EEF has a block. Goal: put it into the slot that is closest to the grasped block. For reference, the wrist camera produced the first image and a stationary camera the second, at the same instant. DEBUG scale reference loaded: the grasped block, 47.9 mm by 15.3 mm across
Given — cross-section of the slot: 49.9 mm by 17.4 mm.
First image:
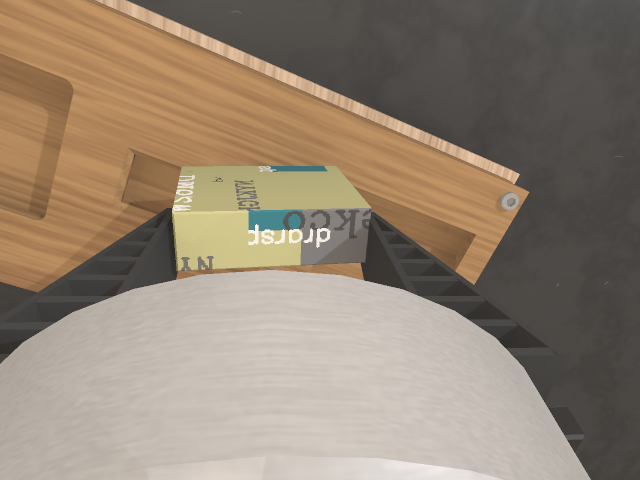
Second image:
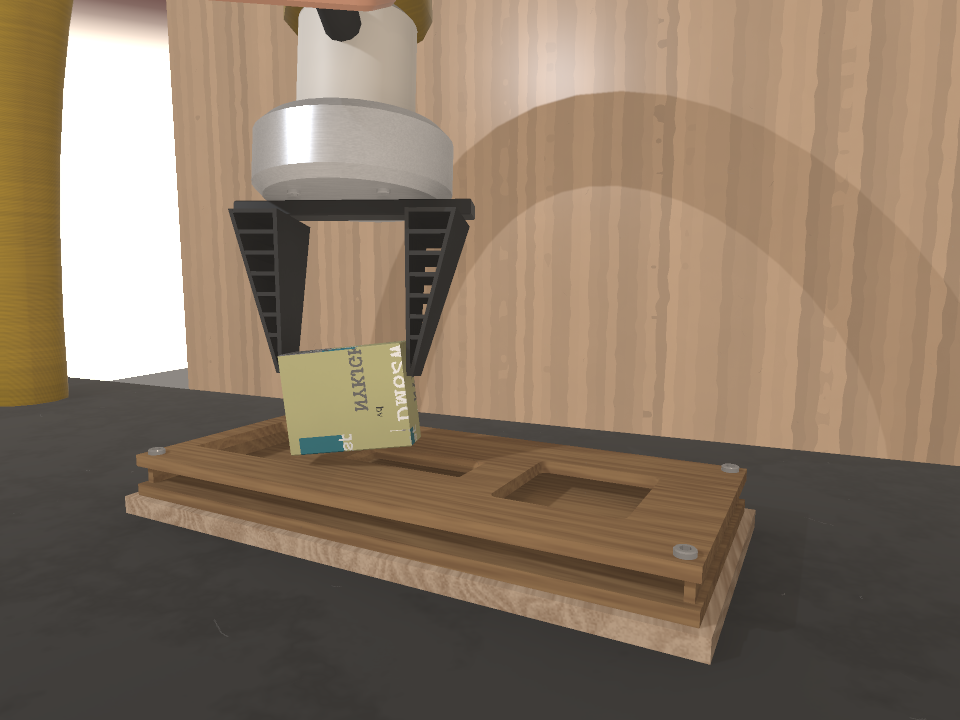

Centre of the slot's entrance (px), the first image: [200, 206]
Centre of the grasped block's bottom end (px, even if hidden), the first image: [261, 189]
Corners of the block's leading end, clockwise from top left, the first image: [183, 167], [334, 166], [331, 208], [186, 211]
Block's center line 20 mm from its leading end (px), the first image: [267, 211]
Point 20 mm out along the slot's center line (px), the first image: [190, 228]
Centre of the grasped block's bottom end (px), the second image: [357, 446]
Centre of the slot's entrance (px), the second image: [413, 460]
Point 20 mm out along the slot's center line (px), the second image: [413, 411]
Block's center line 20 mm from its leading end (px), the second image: [350, 396]
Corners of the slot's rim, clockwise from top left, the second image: [350, 457], [376, 447], [478, 463], [457, 475]
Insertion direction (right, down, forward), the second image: [0.00, 0.99, 0.14]
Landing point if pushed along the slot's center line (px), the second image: [357, 464]
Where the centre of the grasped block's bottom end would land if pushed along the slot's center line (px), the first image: [261, 183]

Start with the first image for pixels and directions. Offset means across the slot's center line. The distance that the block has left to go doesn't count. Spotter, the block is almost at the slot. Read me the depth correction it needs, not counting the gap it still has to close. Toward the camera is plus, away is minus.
-14 mm

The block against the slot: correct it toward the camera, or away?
away

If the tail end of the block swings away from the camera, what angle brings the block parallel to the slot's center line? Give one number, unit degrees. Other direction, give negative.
0

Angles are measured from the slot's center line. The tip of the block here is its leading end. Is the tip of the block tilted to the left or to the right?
The tip is tilted to the left.

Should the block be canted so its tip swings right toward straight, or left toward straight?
Right

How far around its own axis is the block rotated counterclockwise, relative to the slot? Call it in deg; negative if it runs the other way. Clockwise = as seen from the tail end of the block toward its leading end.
20

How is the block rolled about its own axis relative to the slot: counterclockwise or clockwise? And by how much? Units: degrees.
Counterclockwise, 20°

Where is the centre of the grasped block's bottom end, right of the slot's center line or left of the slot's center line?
Right

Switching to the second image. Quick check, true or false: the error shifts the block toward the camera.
True

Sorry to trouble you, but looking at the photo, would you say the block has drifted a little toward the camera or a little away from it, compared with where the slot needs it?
toward
